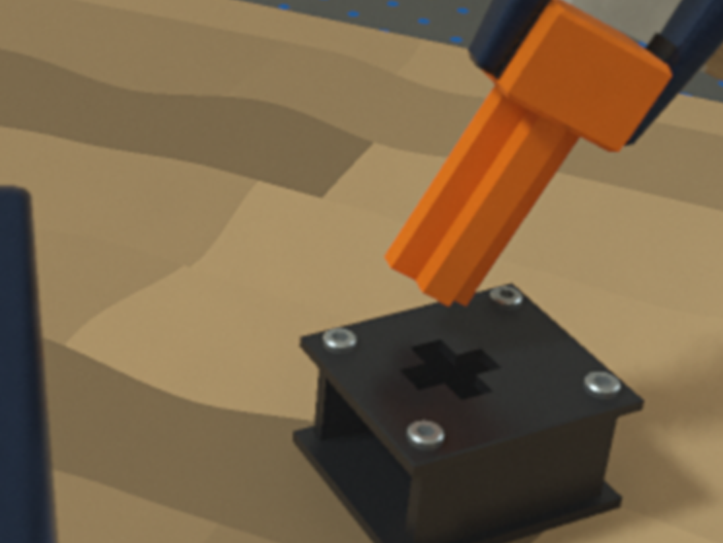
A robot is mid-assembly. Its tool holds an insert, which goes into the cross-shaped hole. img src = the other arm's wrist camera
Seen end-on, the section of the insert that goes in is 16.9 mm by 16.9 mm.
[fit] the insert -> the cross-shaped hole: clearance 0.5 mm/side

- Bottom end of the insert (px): (424, 281)
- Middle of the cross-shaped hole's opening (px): (450, 369)
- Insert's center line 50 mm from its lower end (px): (576, 52)
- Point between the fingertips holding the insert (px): (547, 102)
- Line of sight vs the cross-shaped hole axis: 54 degrees
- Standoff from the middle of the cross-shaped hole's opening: 11 mm
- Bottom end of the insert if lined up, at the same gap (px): (457, 318)
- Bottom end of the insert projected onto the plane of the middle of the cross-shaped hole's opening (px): (418, 330)
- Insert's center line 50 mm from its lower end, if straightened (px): (454, 38)

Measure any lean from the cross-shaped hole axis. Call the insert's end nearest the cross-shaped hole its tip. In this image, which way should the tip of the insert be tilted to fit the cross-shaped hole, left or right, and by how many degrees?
Right, 25 degrees

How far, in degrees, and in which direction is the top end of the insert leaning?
25° to the right

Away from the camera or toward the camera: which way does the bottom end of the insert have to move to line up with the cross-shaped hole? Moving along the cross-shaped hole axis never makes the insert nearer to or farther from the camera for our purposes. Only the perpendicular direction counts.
Toward

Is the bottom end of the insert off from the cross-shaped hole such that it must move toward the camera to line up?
Yes

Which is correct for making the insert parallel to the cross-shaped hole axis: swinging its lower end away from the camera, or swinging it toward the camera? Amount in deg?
Away, 18 degrees

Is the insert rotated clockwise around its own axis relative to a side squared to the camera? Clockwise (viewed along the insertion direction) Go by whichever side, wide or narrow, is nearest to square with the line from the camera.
No

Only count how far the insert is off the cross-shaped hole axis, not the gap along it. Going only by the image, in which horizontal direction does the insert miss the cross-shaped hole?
Leftward

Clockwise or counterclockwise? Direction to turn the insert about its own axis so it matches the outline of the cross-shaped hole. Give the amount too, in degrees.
Counterclockwise, 22 degrees

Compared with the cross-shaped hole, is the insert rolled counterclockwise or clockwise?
Clockwise
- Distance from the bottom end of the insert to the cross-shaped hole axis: 13 mm
